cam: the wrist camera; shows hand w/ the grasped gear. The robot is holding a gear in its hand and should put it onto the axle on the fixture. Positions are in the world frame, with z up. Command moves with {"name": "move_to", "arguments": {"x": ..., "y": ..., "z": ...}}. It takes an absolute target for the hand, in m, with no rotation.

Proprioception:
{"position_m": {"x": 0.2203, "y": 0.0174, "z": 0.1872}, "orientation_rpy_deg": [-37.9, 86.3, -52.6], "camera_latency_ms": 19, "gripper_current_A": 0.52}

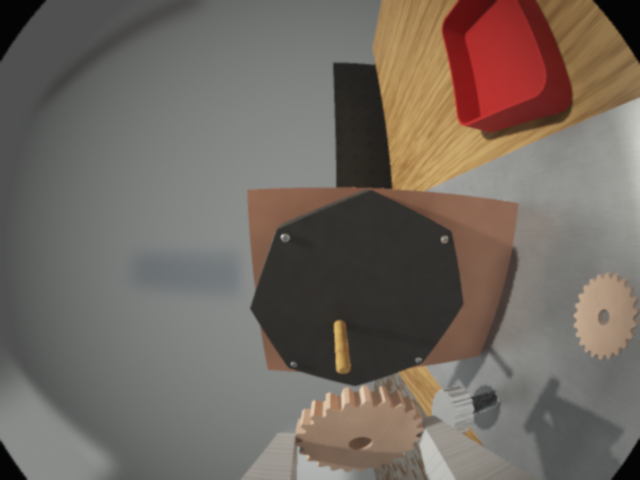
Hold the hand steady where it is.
{"name": "move_to", "arguments": {"x": 0.2203, "y": 0.0174, "z": 0.1872}}

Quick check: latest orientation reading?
[-37.9, 86.3, -52.6]
